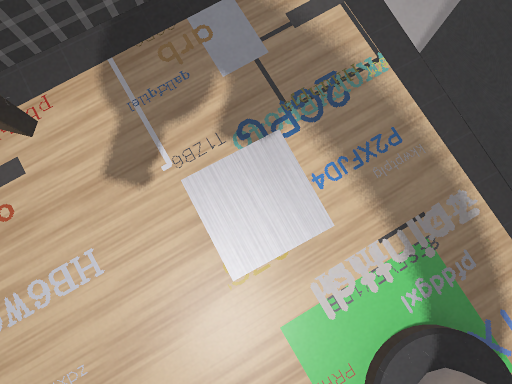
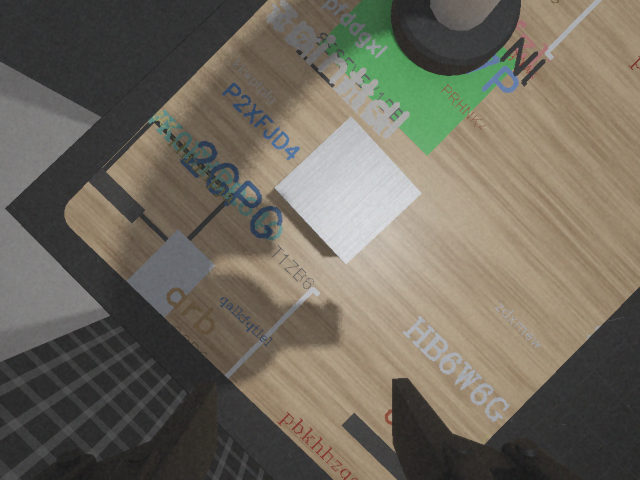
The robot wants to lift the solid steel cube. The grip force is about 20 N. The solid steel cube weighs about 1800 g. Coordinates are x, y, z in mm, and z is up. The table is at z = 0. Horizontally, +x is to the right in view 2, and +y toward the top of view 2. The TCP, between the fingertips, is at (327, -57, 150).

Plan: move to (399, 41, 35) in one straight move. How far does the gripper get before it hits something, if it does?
About 128 mm

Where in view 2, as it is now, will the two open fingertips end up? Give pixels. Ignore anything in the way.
(370, 180) and (460, 179)
